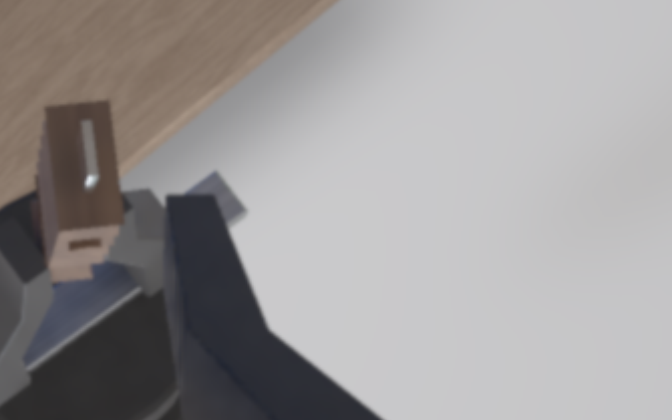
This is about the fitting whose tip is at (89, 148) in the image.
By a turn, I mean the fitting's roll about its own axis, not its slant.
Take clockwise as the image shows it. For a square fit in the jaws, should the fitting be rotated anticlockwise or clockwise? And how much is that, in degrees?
29.2° anticlockwise
